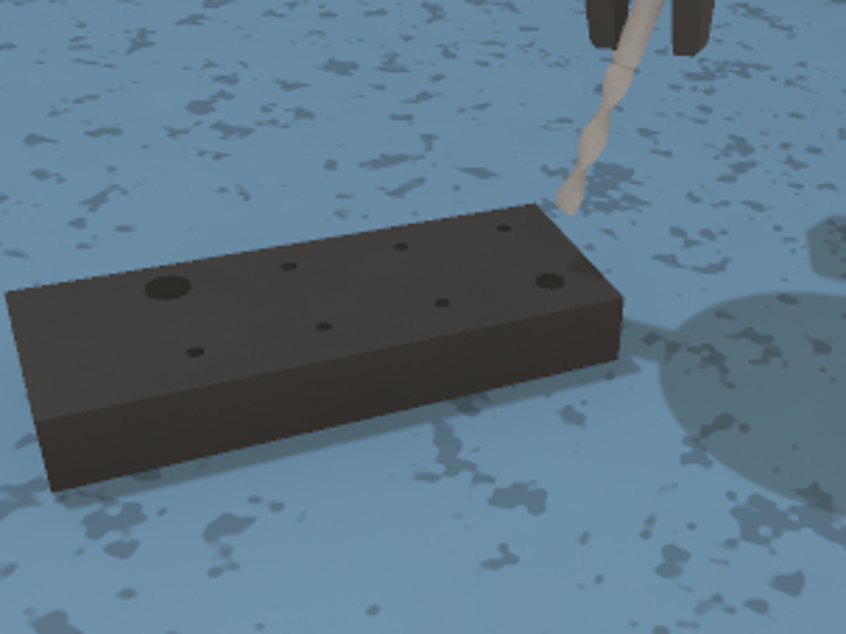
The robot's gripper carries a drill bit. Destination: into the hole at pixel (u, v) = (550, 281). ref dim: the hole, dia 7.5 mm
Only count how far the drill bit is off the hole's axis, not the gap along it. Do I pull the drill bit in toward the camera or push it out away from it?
Pull it in toward the camera, 10 mm.

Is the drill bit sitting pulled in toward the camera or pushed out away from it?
Pushed out away from the camera, 10 mm.

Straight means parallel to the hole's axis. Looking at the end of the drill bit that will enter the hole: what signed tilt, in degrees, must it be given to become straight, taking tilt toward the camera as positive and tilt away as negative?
-6°

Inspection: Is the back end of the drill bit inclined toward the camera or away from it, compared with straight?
The back end is inclined 6° away from the camera.

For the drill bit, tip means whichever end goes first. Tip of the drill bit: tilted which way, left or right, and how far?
18° to the left

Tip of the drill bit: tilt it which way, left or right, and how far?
18° to the right

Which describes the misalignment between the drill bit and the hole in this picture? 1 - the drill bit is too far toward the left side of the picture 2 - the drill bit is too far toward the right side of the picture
2
